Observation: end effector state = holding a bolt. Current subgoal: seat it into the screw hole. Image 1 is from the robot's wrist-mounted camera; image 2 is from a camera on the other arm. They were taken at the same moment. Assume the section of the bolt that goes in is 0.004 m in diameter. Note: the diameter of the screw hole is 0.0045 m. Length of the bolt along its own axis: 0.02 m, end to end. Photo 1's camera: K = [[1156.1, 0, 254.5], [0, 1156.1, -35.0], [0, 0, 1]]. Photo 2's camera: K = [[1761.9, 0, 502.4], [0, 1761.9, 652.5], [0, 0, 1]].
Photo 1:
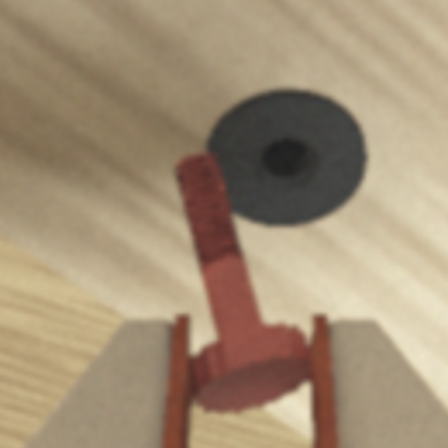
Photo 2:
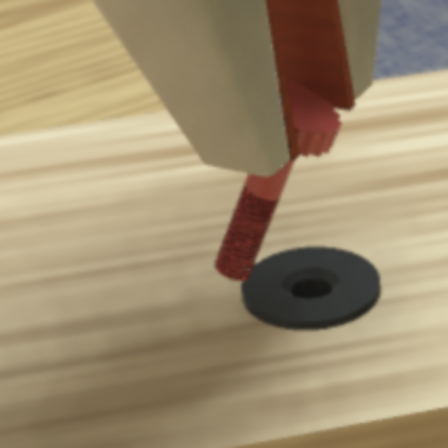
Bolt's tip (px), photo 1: [195, 164]
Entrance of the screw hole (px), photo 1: [286, 163]
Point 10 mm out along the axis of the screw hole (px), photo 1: [295, 237]
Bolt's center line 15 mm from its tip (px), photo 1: [239, 326]
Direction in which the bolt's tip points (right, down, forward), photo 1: [-0.26, -0.73, 0.63]
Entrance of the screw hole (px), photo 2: [310, 282]
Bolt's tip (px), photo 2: [231, 270]
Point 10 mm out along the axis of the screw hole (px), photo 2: [303, 199]
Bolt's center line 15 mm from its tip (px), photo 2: [279, 147]
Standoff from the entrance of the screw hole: 4.9 mm
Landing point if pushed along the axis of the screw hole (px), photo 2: [236, 311]
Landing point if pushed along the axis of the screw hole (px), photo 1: [194, 130]
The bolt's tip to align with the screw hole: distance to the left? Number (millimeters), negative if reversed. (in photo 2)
-8.2
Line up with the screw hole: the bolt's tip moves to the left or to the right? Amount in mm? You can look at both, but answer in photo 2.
Right, 8.2 mm
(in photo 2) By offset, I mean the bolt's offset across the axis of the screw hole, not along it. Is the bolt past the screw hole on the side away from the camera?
No
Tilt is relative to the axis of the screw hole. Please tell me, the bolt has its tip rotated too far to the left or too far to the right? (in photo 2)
Too far to the left.
